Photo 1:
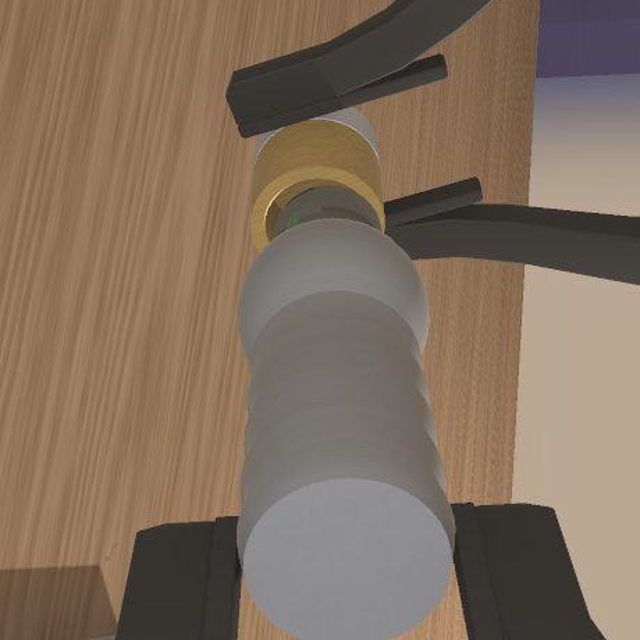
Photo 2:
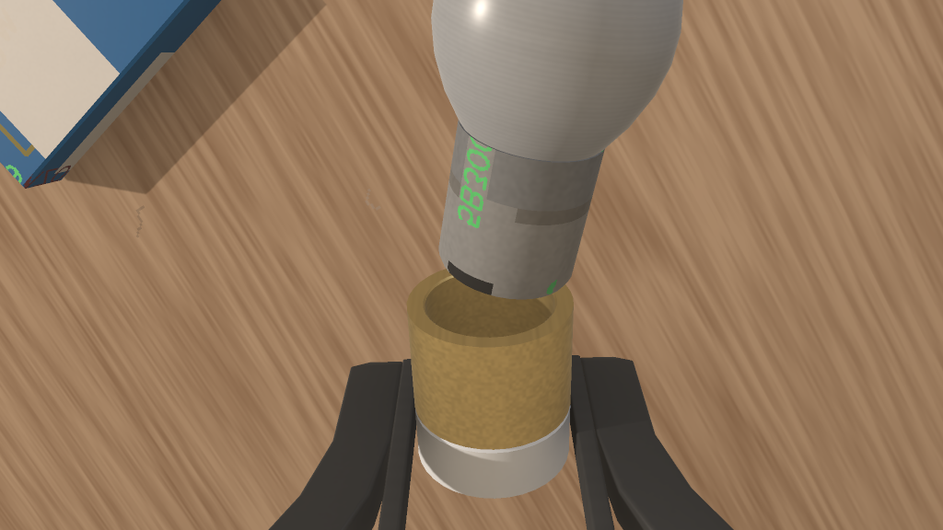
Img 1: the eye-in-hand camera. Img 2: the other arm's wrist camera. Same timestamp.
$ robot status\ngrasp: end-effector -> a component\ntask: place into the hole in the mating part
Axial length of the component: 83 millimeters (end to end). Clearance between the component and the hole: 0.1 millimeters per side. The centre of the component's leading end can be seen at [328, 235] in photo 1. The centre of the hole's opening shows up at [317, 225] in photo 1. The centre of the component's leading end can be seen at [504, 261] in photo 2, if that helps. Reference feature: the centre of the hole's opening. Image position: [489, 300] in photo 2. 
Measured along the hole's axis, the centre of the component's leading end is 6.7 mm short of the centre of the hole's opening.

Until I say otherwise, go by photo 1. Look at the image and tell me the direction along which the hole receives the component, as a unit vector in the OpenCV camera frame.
[-0.01, -0.63, 0.78]
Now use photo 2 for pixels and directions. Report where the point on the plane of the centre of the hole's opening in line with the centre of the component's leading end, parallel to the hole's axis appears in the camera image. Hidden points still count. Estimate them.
[505, 309]
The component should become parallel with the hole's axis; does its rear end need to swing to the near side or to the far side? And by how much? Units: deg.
4° to the far side
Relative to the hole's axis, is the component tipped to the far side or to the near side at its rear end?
near side
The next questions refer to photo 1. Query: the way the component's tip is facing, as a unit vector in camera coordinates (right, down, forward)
[-0.02, -0.46, 0.89]
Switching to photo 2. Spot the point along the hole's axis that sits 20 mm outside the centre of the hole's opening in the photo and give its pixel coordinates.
[486, 150]
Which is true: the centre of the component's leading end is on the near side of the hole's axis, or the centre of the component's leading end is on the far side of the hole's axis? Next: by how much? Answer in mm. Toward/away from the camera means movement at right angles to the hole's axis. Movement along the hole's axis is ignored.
2.3 mm to the near side
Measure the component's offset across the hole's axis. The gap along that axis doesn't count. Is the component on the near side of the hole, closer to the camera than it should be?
Yes
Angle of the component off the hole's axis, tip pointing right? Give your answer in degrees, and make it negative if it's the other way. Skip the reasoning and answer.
-11
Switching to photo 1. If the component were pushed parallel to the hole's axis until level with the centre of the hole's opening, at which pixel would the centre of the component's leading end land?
[327, 211]
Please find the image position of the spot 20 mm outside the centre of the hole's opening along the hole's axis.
[318, 300]
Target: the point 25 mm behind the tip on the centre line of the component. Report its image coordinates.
[332, 303]
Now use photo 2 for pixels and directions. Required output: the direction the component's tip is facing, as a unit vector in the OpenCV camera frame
[-0.15, 0.83, 0.53]
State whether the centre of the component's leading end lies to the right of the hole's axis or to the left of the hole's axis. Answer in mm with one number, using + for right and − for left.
1.9
